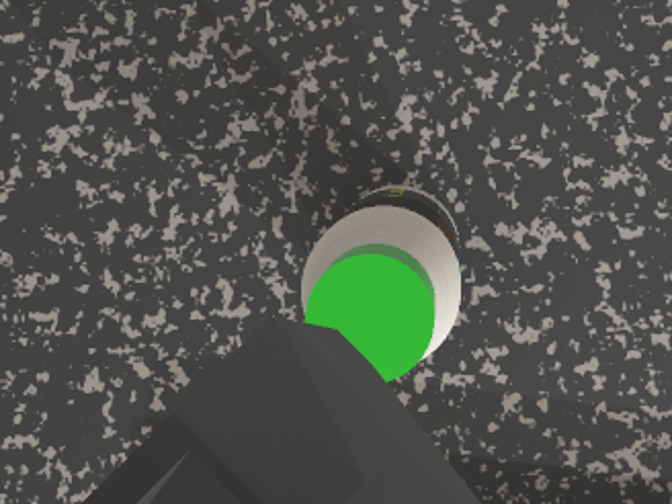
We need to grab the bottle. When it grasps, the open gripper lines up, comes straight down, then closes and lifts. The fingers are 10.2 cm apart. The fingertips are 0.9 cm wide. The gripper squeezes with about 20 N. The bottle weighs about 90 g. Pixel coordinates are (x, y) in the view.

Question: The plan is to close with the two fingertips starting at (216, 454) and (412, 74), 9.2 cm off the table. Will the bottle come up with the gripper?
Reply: No.
